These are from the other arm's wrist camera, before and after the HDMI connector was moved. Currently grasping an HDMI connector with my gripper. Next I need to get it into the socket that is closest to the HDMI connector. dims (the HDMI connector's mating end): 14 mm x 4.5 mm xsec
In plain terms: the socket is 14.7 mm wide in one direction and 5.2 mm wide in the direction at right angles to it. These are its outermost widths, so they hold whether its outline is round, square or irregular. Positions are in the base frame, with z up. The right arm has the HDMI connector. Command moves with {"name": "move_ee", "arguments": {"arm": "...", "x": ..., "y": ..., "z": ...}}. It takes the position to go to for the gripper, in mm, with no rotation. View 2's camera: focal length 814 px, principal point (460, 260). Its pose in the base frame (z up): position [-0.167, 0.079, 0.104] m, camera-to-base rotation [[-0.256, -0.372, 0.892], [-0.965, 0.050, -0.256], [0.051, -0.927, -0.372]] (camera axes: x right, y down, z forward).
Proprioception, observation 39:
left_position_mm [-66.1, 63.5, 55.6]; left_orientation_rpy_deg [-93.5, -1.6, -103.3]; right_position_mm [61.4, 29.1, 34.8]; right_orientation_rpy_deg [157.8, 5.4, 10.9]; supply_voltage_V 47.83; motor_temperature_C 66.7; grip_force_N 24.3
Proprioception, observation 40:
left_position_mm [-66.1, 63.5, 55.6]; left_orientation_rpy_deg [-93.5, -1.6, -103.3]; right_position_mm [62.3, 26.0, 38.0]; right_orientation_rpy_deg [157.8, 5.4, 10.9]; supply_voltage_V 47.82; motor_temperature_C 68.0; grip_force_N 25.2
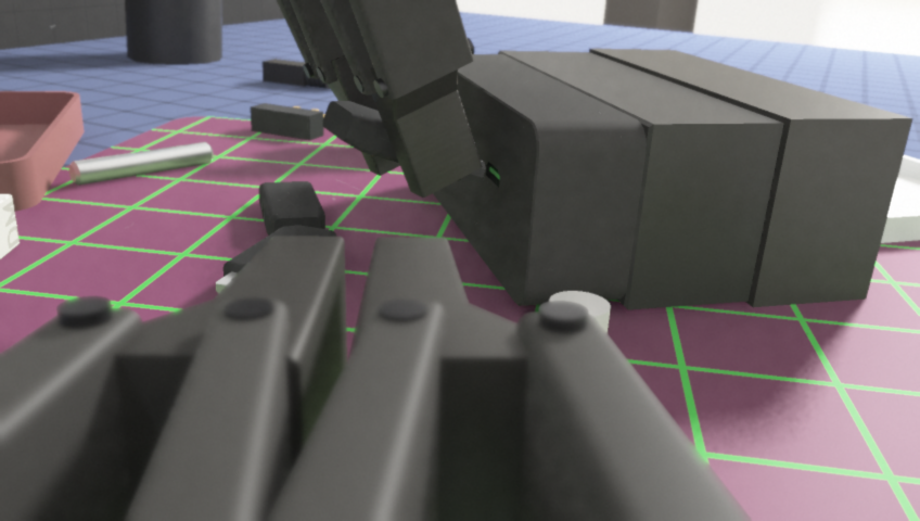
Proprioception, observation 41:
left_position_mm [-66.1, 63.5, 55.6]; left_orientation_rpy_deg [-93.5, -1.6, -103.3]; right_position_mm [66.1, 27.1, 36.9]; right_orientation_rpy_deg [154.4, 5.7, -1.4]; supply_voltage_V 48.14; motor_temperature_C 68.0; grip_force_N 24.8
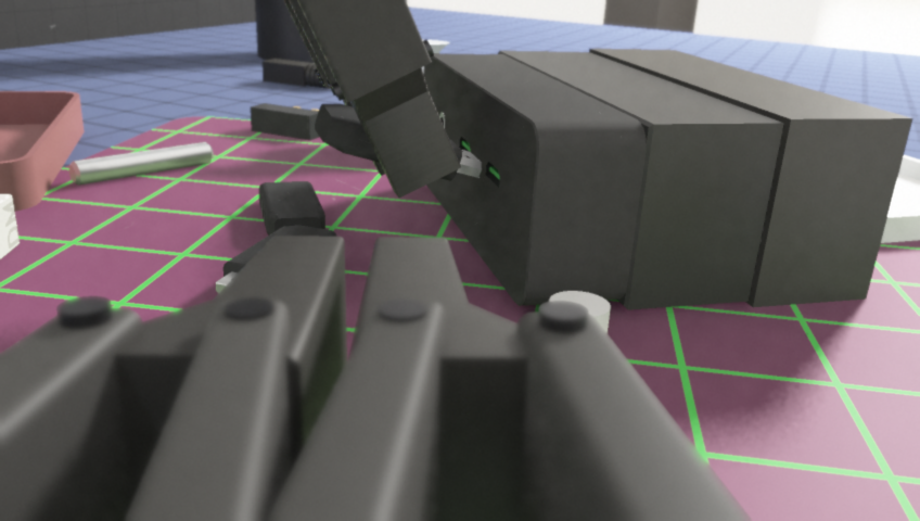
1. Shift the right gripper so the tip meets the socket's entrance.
{"name": "move_ee", "arguments": {"arm": "right", "x": 66.8, "y": 20.4, "z": 33.4}}
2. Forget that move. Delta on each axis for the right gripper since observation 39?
[4.7, -2.0, 2.1]
